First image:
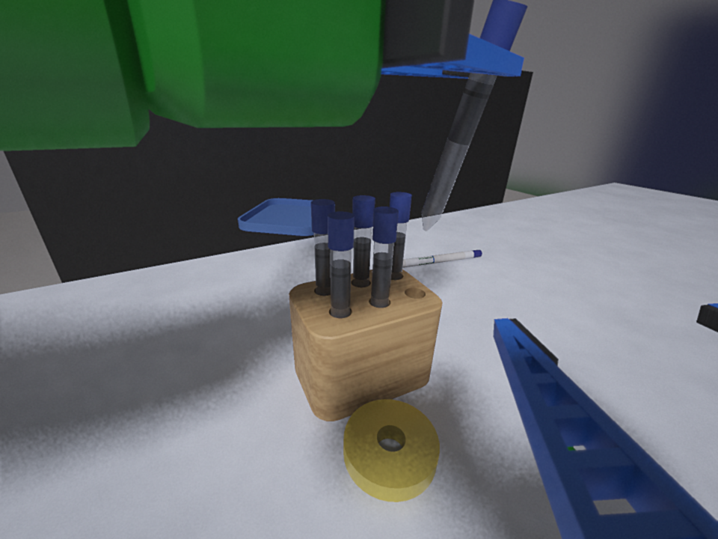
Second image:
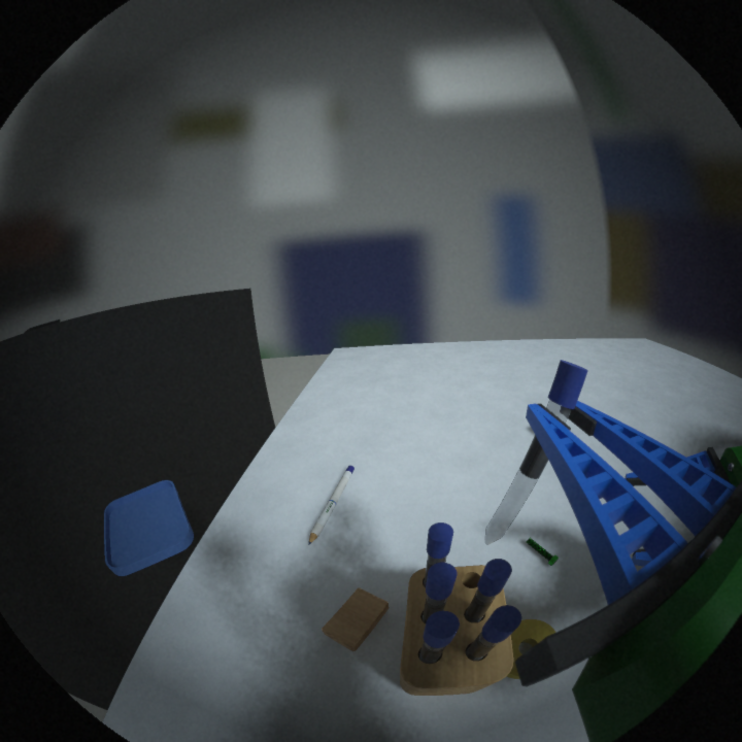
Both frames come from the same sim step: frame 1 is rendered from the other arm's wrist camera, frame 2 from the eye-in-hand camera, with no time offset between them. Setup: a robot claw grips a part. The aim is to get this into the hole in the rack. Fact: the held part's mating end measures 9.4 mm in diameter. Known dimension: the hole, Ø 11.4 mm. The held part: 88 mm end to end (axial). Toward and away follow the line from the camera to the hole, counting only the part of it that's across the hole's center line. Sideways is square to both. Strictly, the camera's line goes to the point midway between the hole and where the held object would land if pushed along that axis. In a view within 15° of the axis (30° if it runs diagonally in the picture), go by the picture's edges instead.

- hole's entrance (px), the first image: x=415, y=293
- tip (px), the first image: x=425, y=229
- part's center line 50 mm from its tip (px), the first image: x=465, y=123
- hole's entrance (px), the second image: x=471, y=580
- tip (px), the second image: x=486, y=543
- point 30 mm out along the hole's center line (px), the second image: x=482, y=552
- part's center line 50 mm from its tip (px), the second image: x=536, y=457
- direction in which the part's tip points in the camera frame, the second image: [-0.19, 0.94, 0.29]
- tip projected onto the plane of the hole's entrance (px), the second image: x=473, y=579
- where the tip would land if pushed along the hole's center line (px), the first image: x=417, y=293
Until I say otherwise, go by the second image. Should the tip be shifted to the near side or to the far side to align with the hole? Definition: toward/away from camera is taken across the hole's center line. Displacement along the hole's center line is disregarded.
near side
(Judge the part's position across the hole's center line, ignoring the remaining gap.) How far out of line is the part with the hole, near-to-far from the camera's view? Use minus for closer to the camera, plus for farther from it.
+1 mm
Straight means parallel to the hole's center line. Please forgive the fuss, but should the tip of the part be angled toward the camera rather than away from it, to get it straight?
No
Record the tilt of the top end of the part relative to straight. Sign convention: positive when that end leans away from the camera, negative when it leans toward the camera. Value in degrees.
9°
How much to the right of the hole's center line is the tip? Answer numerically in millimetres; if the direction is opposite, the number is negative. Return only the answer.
1
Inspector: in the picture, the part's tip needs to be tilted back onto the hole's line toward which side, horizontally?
Right
